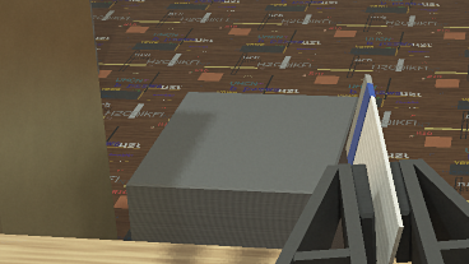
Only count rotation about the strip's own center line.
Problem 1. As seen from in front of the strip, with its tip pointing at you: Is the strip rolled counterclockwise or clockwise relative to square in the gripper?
counterclockwise
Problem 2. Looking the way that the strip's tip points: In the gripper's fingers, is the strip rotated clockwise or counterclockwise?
clockwise
